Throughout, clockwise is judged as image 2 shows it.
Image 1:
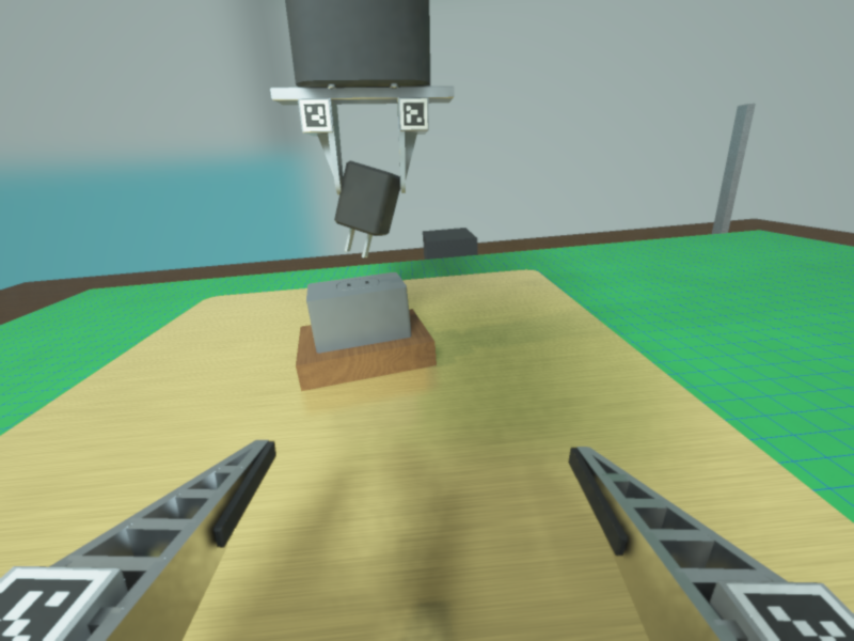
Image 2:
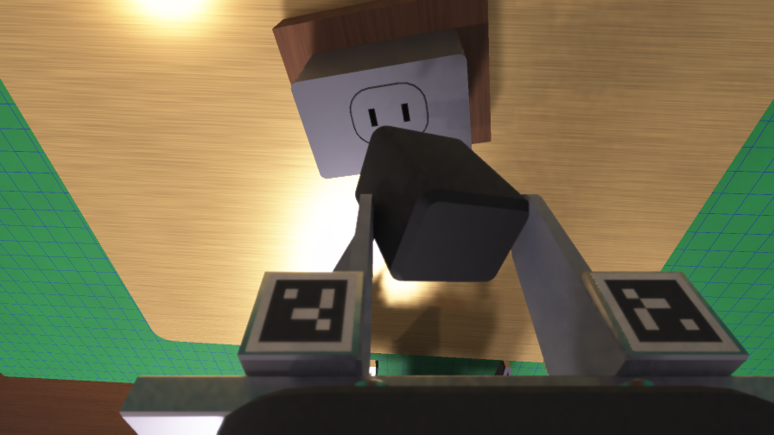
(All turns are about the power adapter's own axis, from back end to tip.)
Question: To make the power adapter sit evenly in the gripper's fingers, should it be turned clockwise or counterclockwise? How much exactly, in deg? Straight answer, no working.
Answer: 18° counterclockwise

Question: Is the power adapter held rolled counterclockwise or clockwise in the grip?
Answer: Clockwise
